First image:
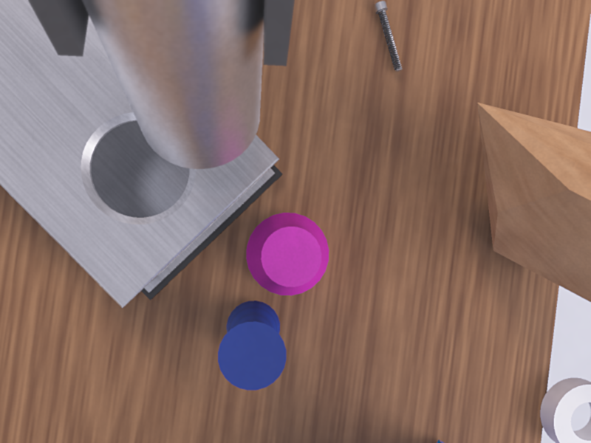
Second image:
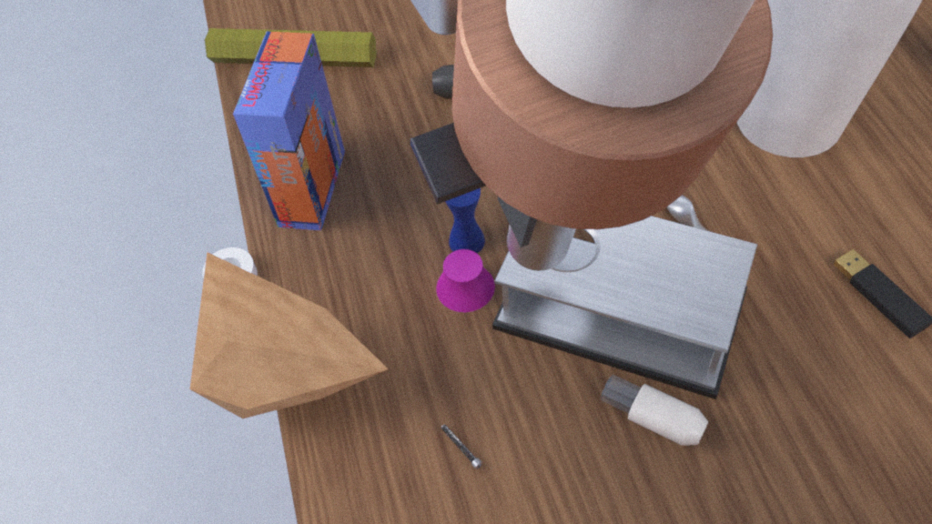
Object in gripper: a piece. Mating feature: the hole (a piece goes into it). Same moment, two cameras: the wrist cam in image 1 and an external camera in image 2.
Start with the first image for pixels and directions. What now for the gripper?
Tilt the piece's rear end 15 degrees toward the bottom of the picture, pivoting on its tip. Shift the piece 20 mm to the left and 9 mm toward the bottom of the picture. Then slide it straight in.
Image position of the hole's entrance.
(139, 168)
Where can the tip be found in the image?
(200, 113)
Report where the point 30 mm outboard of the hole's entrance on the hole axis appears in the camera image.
(106, 150)
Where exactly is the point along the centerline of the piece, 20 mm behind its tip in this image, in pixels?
(190, 63)
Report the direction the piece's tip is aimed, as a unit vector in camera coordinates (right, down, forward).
[-0.09, 0.28, 0.96]
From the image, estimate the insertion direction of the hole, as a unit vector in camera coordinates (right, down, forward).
[-0.08, 0.02, 1.00]
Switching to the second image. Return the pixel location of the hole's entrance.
(566, 245)
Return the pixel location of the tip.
(538, 241)
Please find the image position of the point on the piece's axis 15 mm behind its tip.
(541, 228)
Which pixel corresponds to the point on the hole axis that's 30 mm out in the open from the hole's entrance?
(568, 205)
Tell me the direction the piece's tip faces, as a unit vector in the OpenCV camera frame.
[-0.03, 0.36, 0.93]
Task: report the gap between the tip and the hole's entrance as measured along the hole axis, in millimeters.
26 mm
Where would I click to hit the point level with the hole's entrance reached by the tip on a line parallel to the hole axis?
(538, 275)
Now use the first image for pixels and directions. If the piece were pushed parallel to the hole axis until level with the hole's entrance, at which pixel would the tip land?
(210, 135)
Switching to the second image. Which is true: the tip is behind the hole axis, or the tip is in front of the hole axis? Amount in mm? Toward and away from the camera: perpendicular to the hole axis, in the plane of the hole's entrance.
in front, 18 mm
